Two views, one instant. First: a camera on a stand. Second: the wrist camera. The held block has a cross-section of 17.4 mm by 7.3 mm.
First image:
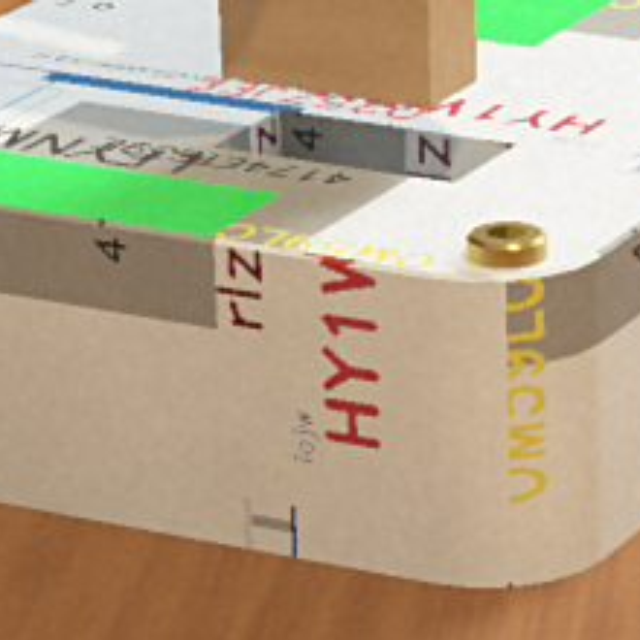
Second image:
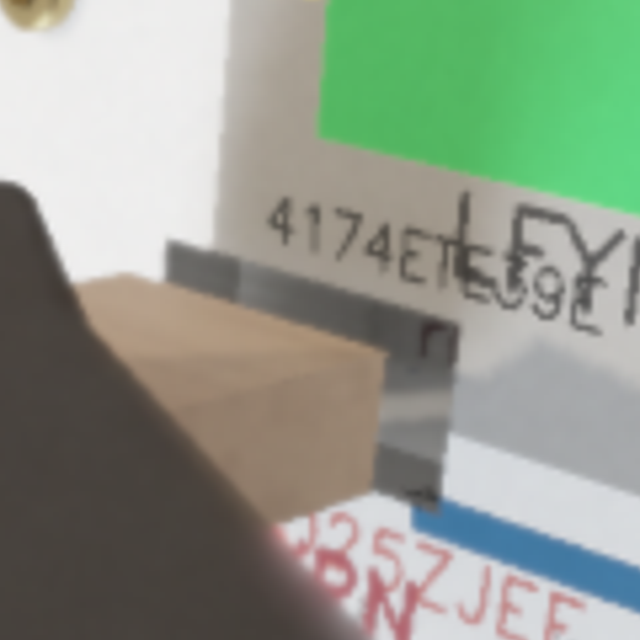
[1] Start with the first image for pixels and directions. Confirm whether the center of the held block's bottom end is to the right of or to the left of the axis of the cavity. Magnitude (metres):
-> left, 0.0010 m
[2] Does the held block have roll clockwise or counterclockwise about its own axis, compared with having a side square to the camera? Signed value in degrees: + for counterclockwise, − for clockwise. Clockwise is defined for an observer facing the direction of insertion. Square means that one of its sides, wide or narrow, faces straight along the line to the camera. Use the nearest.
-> -29
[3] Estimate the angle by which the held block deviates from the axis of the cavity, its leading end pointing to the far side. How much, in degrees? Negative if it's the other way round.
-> 0
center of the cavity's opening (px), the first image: (365, 145)
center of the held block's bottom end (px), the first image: (349, 80)
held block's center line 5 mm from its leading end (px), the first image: (347, 14)
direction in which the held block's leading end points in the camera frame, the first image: [-0.01, 0.91, 0.42]
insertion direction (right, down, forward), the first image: [-0.01, 0.91, 0.41]
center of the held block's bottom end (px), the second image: (246, 378)
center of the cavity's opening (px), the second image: (297, 370)
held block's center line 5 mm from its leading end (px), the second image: (179, 395)
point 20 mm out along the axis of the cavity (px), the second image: (22, 443)
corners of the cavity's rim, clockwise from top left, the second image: (164, 236), (461, 323), (438, 516), (151, 411)
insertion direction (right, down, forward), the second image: [0.76, -0.12, 0.64]
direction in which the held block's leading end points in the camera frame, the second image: [0.76, -0.12, 0.64]
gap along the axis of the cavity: 0.0051 m
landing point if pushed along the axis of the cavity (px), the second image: (309, 361)
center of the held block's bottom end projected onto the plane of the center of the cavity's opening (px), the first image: (351, 146)
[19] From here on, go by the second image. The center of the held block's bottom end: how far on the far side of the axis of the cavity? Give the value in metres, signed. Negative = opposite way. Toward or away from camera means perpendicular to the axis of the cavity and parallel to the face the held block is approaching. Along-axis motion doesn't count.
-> -0.0010
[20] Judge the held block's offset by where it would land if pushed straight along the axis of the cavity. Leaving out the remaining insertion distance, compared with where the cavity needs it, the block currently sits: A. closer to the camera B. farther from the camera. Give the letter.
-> A
